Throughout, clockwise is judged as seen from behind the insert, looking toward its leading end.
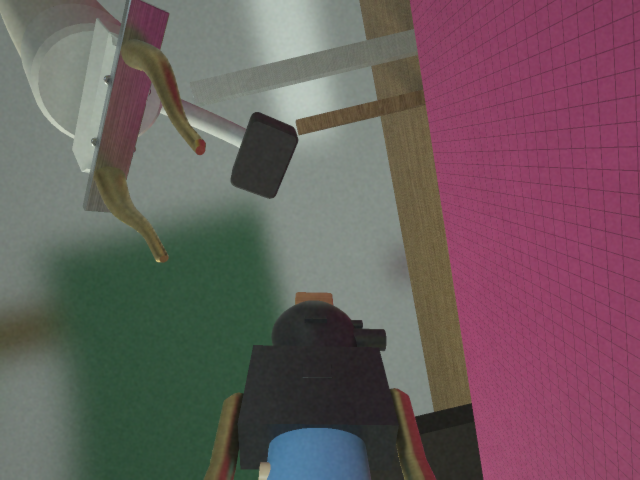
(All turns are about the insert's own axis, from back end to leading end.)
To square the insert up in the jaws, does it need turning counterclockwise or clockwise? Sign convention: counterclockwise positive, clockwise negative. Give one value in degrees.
3
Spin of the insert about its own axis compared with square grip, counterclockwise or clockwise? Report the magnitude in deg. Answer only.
clockwise, 3°
